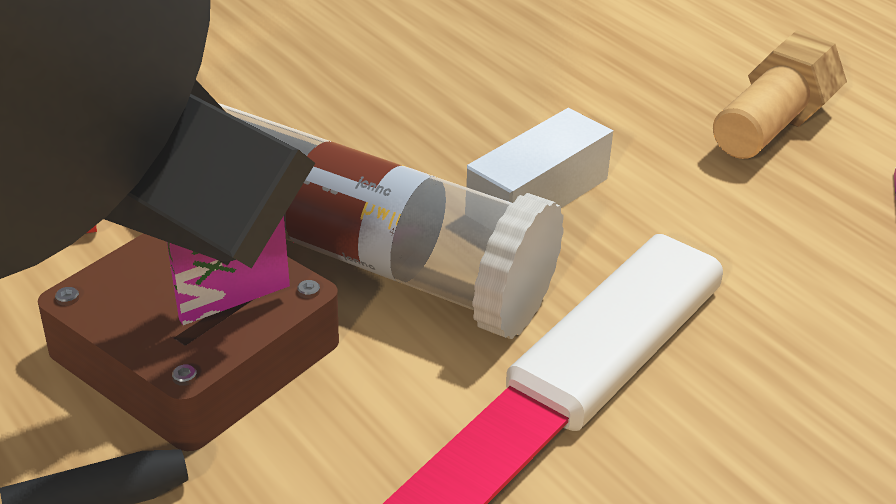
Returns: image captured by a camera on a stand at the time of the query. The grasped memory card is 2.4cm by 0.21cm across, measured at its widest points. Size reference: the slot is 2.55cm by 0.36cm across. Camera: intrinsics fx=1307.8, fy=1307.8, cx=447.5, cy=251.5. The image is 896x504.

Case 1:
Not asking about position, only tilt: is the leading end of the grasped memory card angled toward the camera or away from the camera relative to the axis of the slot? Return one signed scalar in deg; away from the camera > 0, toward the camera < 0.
0
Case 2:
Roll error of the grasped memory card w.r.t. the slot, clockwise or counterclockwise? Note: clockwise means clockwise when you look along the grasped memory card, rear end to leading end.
clockwise
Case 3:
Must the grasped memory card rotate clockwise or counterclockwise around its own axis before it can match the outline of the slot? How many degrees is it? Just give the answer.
19° counterclockwise
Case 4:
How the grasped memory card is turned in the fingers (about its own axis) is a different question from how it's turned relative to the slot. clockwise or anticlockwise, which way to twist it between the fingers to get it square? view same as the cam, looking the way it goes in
anticlockwise
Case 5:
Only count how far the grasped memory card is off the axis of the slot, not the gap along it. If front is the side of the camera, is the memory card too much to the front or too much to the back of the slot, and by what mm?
Too much to the front, 2.3 mm.
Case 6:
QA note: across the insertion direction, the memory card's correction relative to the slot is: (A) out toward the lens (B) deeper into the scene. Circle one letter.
B
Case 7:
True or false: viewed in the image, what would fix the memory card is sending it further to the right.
False
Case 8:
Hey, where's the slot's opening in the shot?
(225, 308)
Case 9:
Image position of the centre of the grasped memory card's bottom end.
(235, 303)
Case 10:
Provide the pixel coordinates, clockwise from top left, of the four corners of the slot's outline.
(173, 335), (263, 276), (274, 283), (185, 343)
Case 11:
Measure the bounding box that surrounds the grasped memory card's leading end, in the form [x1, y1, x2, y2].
[179, 281, 289, 326]
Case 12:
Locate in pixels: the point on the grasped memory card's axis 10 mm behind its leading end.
(230, 266)
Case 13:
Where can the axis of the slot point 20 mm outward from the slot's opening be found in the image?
(217, 233)
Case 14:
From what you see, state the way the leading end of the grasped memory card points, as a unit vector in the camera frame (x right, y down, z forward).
[-0.01, 0.78, 0.63]
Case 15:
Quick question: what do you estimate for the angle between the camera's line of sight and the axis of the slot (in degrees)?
50
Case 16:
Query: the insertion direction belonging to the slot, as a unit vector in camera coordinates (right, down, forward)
[-0.03, 0.78, 0.62]
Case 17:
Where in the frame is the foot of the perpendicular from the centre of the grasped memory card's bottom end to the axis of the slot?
(224, 297)
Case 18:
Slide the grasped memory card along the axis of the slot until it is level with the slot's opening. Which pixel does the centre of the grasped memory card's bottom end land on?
(236, 314)
